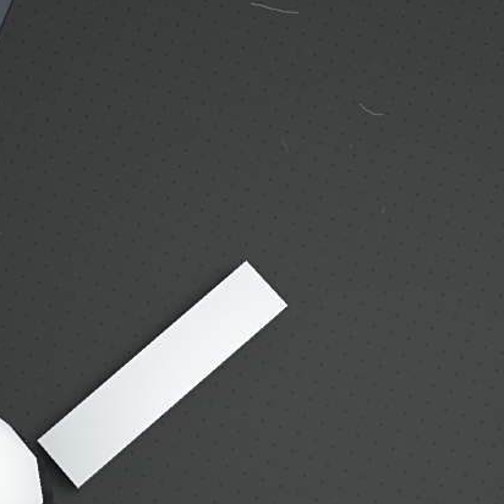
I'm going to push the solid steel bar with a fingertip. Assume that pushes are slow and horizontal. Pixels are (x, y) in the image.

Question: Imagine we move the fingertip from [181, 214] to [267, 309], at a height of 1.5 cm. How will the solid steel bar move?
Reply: It slides, and turns clockwise by about 20° (seen from above).
